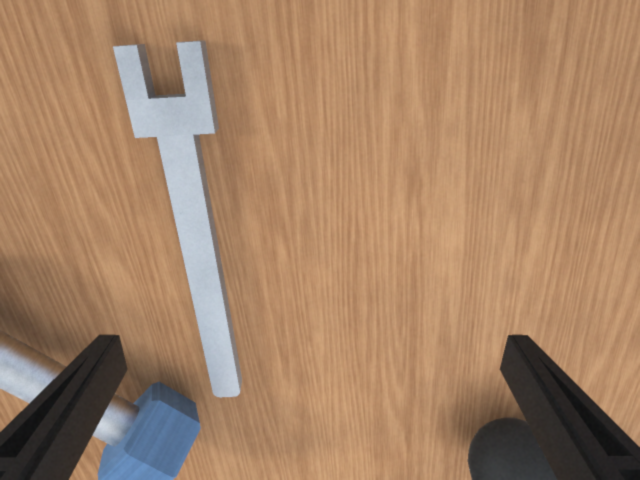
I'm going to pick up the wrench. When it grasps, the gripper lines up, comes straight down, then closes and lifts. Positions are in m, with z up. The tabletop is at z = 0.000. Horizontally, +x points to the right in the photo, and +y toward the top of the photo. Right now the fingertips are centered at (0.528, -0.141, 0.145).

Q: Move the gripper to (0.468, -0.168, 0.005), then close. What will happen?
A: It's held firmly, and lifts cleanly.
